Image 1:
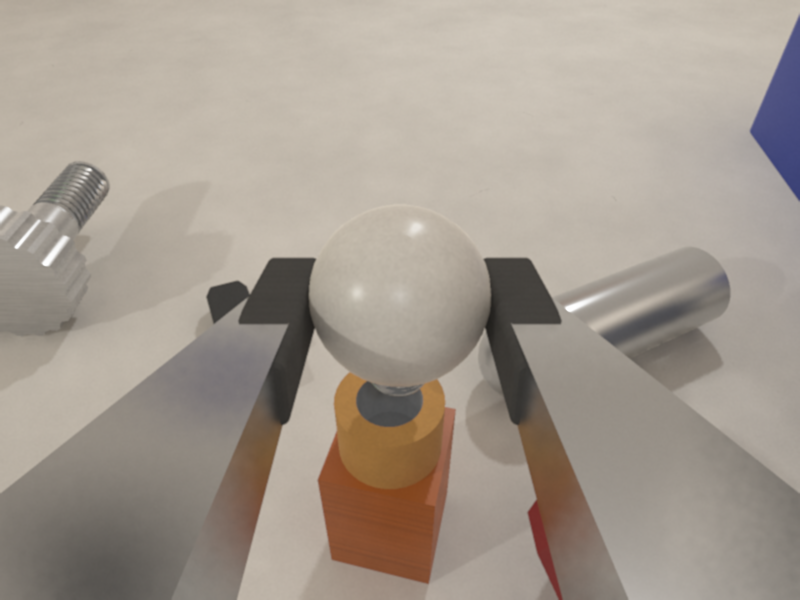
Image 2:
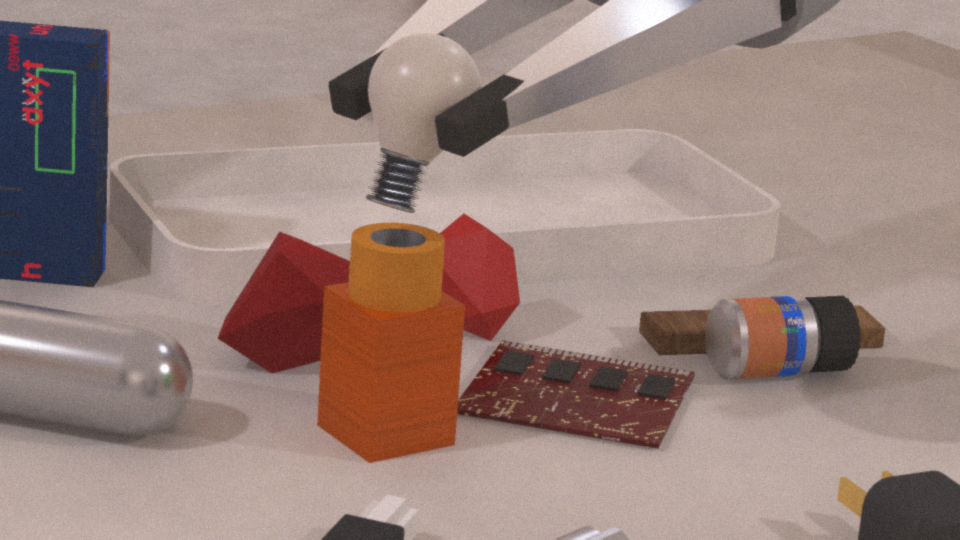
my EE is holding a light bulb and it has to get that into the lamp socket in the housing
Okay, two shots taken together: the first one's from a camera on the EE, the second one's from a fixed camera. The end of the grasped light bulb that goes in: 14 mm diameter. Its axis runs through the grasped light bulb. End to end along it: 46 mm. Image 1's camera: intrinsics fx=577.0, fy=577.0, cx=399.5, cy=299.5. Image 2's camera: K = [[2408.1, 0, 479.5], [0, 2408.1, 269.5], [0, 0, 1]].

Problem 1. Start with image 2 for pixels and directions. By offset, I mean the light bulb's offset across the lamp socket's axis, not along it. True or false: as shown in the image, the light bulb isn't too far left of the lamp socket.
False
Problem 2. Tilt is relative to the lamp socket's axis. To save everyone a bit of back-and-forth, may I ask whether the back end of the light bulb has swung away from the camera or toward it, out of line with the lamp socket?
Away
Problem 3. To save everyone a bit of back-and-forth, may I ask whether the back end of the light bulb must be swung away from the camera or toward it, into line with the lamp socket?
Toward
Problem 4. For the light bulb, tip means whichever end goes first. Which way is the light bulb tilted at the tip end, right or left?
Left
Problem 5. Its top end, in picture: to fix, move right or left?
left
